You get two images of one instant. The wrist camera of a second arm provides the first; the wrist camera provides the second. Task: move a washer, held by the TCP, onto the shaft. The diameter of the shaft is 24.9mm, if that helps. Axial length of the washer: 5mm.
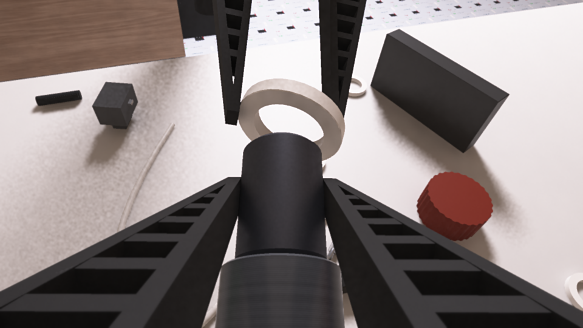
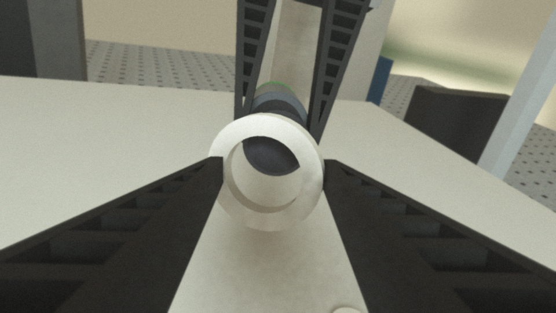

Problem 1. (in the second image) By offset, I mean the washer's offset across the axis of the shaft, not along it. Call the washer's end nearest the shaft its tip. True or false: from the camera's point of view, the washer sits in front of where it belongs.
False
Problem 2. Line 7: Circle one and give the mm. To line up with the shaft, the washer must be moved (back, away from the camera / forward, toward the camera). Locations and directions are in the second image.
Forward, toward the camera, 5 mm
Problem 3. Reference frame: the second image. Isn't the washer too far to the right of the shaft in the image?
No
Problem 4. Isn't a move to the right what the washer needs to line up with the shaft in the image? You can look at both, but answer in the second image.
Yes
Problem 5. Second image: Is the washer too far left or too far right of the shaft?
left
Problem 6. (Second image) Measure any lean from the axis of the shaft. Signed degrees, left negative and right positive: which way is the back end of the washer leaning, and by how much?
-17°
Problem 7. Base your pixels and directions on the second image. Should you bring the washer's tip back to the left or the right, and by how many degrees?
The left, 17°
